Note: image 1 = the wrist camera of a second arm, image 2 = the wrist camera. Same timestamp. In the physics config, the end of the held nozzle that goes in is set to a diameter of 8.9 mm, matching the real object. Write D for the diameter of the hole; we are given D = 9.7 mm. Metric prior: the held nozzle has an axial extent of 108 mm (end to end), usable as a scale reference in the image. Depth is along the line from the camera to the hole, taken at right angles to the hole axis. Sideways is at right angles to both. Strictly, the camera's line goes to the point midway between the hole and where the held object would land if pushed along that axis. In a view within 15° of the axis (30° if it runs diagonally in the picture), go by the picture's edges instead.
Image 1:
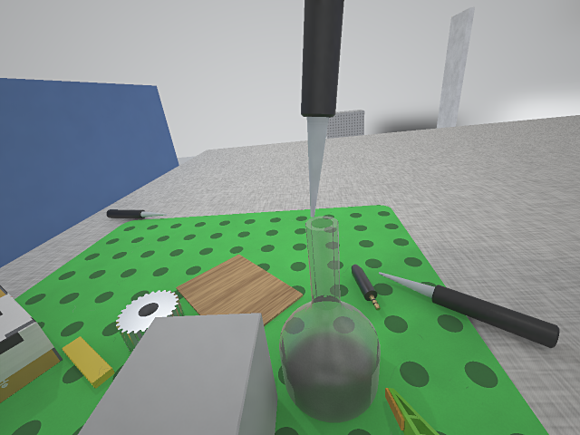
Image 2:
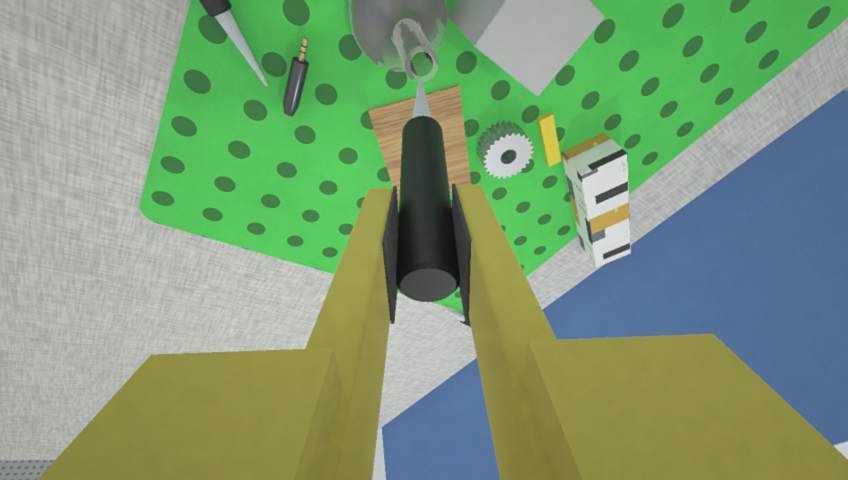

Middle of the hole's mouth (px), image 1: (321, 222)
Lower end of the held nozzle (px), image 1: (312, 216)
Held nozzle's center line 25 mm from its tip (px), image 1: (315, 161)
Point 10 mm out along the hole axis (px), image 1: (320, 201)
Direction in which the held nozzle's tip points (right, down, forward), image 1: [-0.02, 0.94, 0.34]
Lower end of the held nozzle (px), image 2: (420, 83)
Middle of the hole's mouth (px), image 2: (421, 64)
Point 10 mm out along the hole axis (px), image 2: (426, 73)
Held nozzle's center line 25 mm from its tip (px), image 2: (421, 110)
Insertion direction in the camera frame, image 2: [-0.17, -0.70, 0.70]
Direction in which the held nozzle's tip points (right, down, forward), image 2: [-0.02, -0.72, 0.70]
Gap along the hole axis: 0.3 mm
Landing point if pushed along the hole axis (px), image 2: (420, 83)
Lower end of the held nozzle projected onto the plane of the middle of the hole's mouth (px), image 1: (312, 217)
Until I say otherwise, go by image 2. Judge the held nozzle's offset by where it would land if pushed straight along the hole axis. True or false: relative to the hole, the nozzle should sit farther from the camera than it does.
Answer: False
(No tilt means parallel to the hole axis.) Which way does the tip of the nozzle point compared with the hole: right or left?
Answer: Right
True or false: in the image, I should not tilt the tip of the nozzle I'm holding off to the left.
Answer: False
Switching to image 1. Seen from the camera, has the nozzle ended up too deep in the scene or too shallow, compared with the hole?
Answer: Too deep
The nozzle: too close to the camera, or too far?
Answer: Too far
